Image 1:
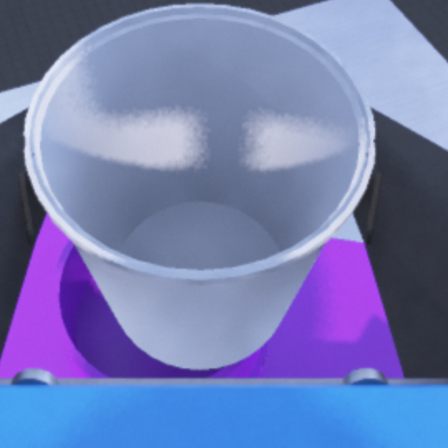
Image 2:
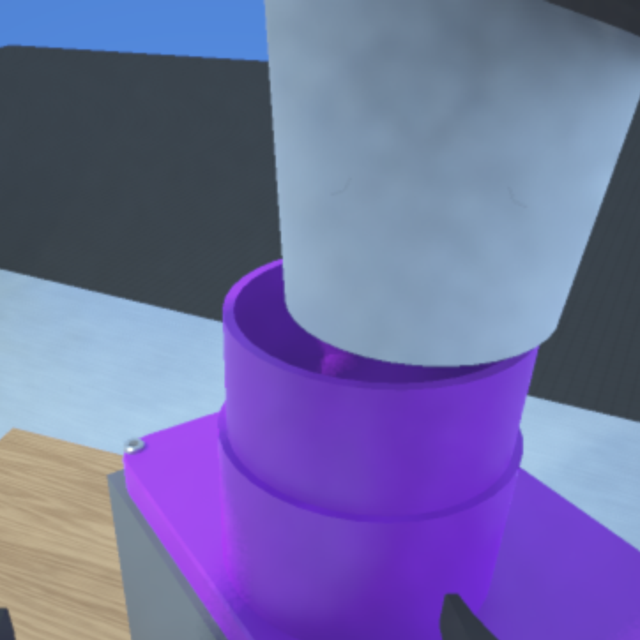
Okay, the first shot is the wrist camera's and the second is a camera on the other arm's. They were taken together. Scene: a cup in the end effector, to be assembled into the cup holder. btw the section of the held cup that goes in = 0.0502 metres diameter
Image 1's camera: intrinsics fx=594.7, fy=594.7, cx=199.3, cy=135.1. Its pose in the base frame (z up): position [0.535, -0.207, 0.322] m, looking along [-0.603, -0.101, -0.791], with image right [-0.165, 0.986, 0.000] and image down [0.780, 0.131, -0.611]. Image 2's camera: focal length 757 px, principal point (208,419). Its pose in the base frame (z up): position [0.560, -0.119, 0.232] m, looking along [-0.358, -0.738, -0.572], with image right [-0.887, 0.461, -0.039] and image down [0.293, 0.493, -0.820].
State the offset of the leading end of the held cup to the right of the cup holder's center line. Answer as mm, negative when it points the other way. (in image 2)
7.6
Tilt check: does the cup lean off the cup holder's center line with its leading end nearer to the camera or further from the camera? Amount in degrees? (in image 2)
Nearer, 0.2°
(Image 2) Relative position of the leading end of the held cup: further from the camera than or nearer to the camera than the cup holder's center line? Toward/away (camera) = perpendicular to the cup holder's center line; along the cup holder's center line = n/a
Nearer
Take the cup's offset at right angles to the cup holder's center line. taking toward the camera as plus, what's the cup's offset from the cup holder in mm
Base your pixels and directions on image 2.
+7.9 mm
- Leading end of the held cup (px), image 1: (199,277)
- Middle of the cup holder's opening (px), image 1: (162,281)
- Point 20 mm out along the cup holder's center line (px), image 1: (158,250)
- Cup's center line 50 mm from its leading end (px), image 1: (199,177)
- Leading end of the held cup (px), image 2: (417,299)
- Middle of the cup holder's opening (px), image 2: (376,306)
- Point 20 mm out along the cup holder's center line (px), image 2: (386,212)
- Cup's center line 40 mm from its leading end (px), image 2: (447,73)
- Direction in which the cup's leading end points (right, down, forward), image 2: [0.04, 0.82, 0.57]
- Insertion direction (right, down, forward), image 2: [0.04, 0.82, 0.57]
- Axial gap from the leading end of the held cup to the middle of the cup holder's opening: 6.2 mm
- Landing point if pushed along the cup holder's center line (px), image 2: (413,327)
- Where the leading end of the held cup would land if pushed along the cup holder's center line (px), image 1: (199,286)
